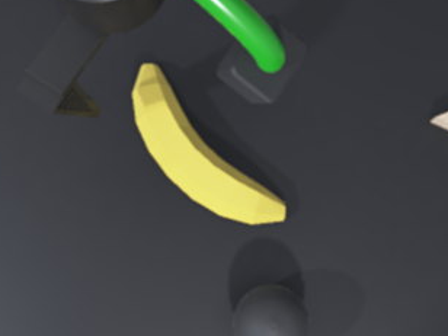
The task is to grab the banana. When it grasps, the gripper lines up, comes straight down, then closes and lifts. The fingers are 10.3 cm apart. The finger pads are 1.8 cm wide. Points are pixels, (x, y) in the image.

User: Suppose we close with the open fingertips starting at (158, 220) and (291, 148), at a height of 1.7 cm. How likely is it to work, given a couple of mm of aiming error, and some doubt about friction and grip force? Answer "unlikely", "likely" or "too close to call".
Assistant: unlikely
